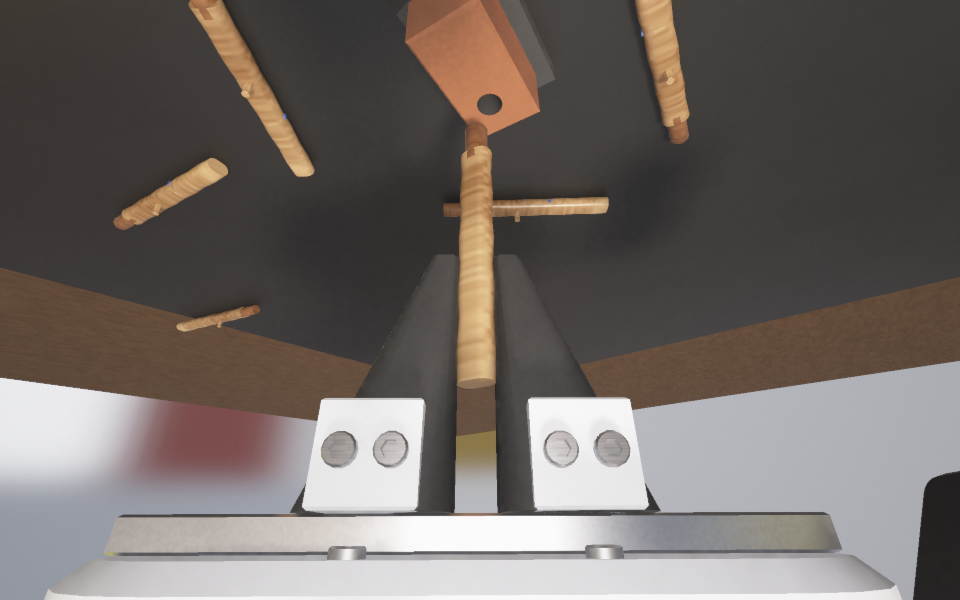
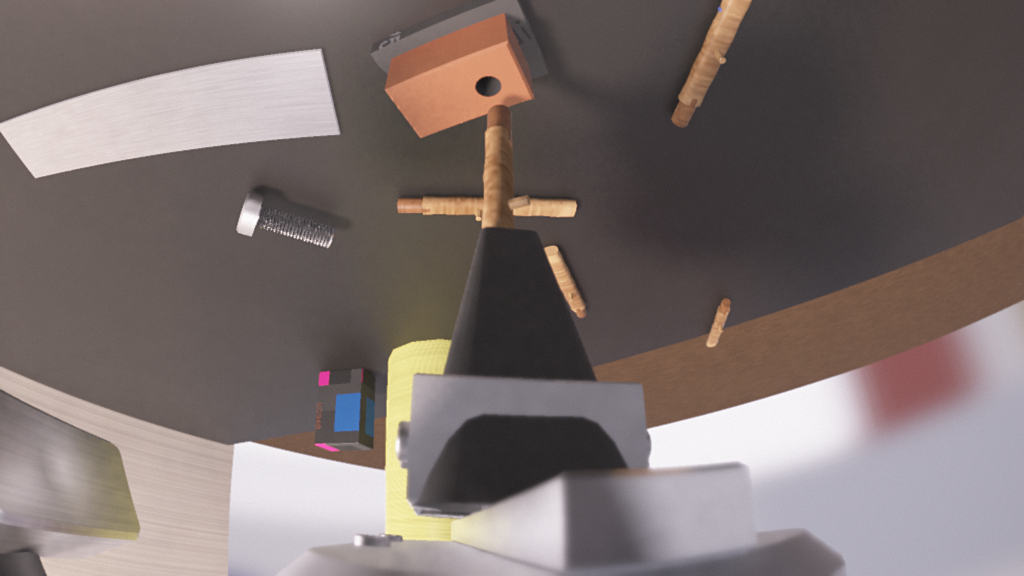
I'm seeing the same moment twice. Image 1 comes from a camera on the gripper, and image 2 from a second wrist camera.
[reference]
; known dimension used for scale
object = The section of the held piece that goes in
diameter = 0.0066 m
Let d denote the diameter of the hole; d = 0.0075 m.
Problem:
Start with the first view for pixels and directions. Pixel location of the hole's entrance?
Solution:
[489, 104]
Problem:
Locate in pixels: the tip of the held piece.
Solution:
[476, 130]
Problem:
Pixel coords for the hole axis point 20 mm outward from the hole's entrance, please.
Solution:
[491, 155]
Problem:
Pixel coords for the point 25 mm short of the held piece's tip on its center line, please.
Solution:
[476, 194]
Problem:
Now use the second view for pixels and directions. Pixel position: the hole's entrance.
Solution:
[488, 86]
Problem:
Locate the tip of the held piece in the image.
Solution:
[499, 112]
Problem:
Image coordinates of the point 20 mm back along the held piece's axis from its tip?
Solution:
[499, 163]
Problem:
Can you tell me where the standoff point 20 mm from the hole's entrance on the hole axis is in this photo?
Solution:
[491, 132]
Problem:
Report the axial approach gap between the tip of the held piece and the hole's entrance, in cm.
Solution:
0.67
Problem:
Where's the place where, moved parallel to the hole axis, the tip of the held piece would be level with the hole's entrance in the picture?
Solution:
[498, 98]
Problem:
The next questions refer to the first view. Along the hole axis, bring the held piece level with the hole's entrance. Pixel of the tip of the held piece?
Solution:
[476, 114]
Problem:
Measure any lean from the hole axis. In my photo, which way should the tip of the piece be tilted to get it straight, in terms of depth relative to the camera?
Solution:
Toward the camera
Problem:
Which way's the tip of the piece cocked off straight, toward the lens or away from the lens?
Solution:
Away
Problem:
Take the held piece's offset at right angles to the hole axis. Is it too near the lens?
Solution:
No
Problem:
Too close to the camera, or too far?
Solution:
Too far.
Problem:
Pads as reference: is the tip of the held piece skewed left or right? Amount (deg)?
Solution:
0.0°
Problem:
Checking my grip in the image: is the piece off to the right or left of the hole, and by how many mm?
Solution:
Left, 4.2 mm
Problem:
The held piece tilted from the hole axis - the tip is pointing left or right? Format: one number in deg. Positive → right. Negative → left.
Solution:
+0.7
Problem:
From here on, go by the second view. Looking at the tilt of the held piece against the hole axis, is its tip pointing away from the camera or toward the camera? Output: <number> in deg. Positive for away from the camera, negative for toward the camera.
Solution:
-0.2
